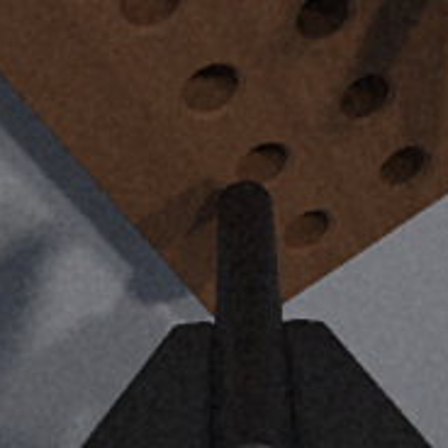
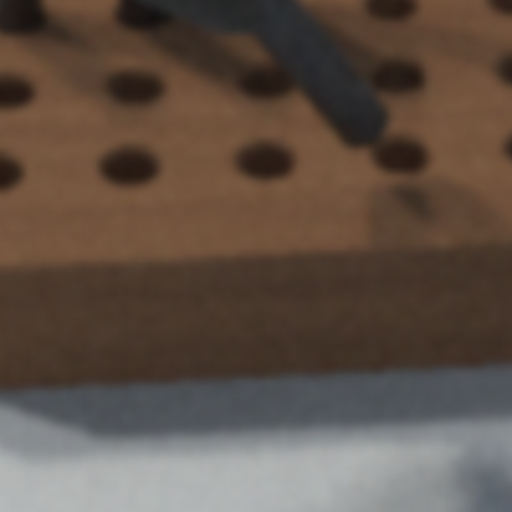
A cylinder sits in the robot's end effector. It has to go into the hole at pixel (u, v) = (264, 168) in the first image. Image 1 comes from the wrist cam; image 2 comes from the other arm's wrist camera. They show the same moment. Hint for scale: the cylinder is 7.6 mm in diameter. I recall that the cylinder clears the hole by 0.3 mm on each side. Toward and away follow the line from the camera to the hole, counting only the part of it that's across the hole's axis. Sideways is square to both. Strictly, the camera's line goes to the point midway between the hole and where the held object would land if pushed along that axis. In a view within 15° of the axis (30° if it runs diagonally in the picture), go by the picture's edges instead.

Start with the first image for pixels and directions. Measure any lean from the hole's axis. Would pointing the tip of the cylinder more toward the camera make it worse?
No
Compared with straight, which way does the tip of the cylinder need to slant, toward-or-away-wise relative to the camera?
Toward the camera
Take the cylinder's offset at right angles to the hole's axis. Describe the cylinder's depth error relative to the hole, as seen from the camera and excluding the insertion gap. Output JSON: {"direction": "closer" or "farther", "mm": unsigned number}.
{"direction": "closer", "mm": 4.4}
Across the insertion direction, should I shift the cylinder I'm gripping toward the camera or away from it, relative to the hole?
I should shift it away from the camera.
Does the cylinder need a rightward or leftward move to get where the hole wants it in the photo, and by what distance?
Rightward, 4.9 mm
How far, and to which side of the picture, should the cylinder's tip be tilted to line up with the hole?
11° to the left
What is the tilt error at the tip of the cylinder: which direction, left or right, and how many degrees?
Right, 11°
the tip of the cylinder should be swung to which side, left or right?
left
